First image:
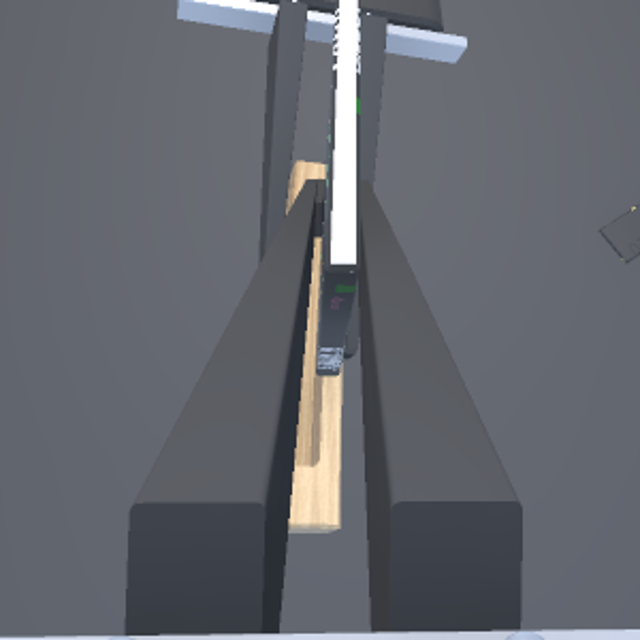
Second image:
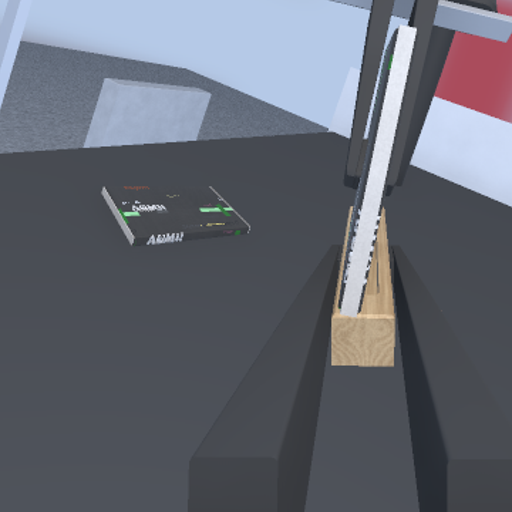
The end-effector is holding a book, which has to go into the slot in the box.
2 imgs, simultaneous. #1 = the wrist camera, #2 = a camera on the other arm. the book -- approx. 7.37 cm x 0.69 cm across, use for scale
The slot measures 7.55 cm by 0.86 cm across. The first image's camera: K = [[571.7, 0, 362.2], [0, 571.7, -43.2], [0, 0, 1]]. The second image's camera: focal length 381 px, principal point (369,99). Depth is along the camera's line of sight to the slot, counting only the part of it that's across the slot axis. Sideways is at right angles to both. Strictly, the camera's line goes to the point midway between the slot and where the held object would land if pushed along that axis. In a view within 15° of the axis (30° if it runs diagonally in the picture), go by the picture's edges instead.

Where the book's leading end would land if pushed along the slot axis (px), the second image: (353,265)
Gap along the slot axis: 3.5 mm
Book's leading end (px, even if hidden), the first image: (332,244)

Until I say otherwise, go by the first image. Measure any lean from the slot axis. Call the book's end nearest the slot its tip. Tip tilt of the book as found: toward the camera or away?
As found, the tip is tilted 6° away from the camera.
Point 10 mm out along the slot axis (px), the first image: (318,296)
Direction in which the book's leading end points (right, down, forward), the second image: [-0.20, 0.98, 0.05]
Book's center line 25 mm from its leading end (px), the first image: (335,211)
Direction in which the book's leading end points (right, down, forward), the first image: [-0.08, 0.74, 0.67]
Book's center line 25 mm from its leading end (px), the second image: (366,194)

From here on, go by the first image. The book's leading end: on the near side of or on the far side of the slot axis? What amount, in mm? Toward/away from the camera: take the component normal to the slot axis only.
18.3 mm to the far side

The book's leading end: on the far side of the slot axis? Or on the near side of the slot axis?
Far side
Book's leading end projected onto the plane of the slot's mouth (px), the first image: (329,248)
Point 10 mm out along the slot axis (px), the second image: (367,222)

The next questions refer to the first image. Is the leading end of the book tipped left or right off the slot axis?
Right

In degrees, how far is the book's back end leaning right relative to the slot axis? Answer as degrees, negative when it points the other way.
-9
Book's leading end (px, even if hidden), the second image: (353,256)
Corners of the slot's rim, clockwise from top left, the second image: (360,213), (376,213), (379,295), (353,294)
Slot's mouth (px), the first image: (312,307)
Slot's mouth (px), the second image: (367,245)
